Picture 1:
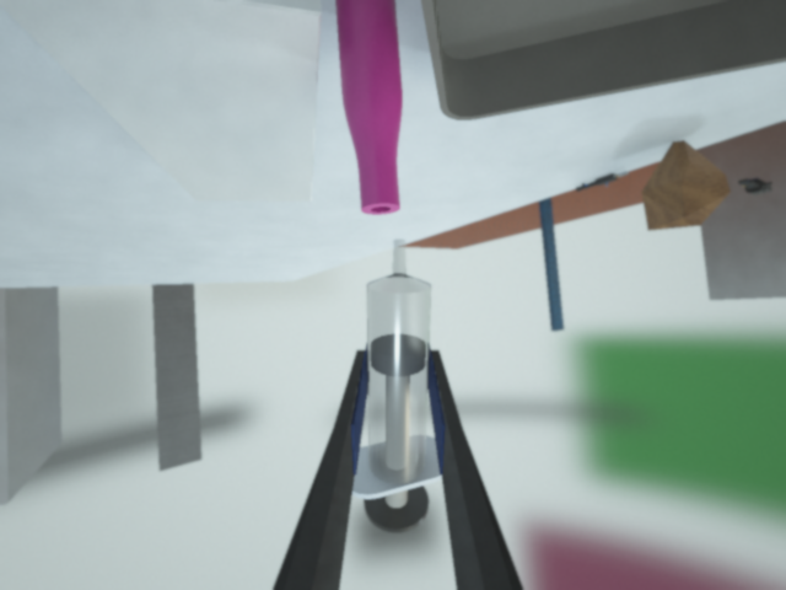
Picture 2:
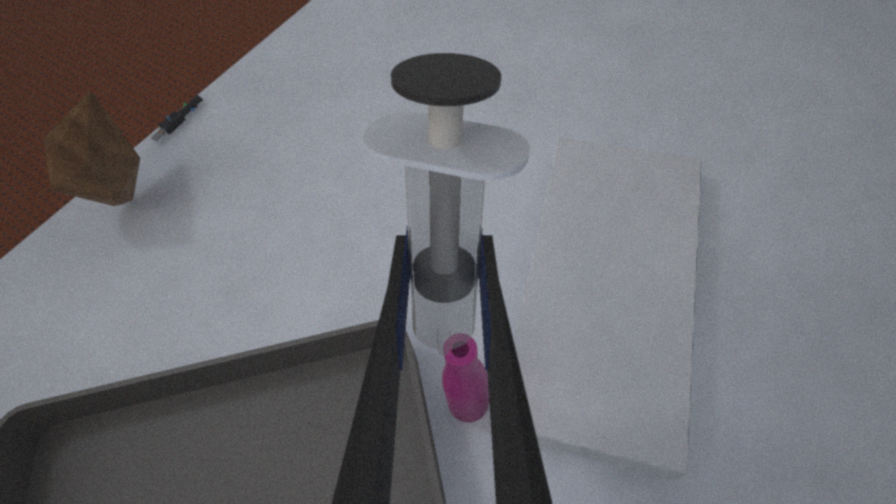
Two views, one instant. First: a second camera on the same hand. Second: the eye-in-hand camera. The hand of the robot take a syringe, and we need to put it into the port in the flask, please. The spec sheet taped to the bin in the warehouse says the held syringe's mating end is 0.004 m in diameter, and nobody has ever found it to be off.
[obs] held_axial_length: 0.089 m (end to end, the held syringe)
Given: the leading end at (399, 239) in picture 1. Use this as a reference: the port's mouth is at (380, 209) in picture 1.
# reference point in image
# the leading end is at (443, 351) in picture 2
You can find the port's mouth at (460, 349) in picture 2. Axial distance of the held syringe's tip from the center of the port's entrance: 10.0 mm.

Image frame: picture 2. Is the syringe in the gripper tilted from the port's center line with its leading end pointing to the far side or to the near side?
near side
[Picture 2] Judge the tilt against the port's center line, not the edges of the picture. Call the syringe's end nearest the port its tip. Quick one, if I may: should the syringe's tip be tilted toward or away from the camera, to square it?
Away
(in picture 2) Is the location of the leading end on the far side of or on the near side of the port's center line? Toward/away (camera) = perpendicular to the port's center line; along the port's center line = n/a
near side
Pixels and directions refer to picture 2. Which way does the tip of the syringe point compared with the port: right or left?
Left
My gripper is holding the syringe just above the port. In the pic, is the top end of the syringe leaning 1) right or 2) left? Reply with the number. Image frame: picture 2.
1
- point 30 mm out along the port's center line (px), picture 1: (388, 313)
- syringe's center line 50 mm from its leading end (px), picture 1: (397, 400)
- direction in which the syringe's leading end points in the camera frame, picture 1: [0.01, -0.97, -0.25]
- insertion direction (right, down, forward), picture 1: [-0.07, -1.00, 0.05]
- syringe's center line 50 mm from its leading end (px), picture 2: (444, 226)
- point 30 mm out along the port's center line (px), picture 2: (454, 311)
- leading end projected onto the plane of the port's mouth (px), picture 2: (446, 362)
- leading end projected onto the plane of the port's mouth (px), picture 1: (396, 203)
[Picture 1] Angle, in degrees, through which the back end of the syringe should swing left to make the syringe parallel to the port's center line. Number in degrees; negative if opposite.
-5
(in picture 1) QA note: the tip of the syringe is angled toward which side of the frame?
Right
